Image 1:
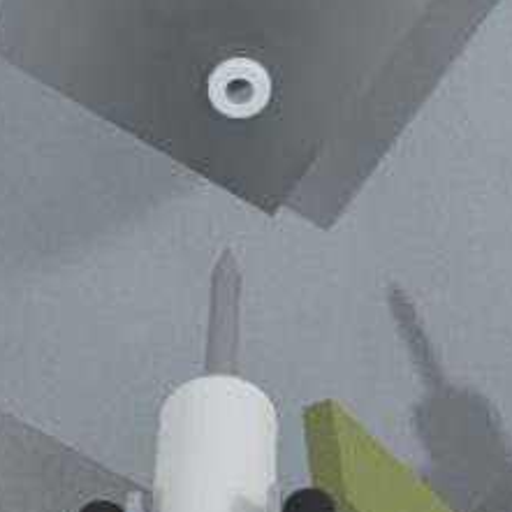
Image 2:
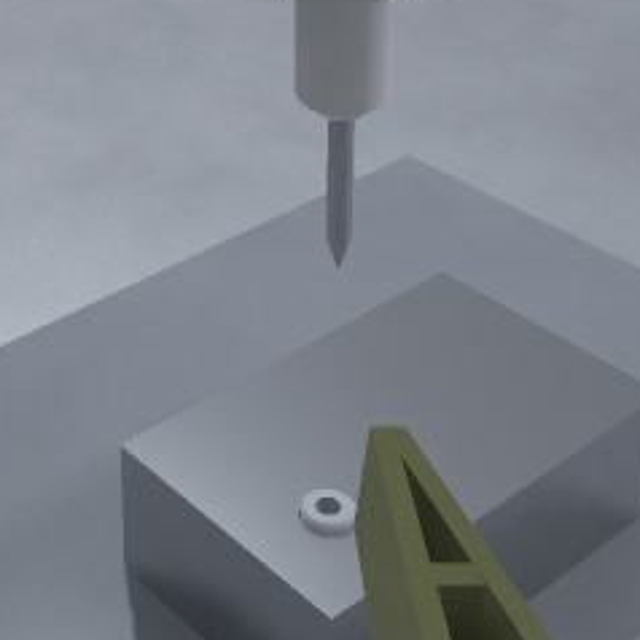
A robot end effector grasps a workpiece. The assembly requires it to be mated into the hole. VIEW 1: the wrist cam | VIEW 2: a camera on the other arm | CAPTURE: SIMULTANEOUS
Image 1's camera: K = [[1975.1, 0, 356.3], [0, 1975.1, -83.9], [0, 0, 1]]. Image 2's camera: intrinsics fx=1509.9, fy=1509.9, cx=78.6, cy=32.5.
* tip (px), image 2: [338, 266]
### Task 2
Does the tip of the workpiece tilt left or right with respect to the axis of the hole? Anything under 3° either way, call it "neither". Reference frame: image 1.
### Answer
neither
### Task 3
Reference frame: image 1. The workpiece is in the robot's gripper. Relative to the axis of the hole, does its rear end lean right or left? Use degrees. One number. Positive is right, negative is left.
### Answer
1
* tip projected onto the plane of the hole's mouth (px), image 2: [328, 509]
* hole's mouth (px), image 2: [328, 506]
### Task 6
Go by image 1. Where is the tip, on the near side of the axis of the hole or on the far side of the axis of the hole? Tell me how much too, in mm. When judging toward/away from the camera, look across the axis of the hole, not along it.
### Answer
far side, 0.5 mm
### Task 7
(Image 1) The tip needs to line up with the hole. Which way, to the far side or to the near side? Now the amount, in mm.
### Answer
near side, 0.5 mm
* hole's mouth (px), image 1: [239, 91]
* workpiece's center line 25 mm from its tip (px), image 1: [216, 453]
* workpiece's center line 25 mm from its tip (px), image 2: [342, 58]
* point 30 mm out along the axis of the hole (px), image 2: [337, 276]
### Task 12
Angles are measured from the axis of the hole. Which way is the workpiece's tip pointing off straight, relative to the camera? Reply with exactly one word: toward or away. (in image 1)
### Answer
toward
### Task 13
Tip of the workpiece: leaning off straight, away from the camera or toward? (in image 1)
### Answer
Toward
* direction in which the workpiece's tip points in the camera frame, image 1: [-0.03, -0.45, 0.89]
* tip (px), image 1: [227, 249]
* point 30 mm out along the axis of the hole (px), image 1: [226, 236]
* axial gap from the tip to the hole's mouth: 31.4 mm
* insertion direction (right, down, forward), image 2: [0.04, 0.91, 0.42]
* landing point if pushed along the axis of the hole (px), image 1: [240, 95]
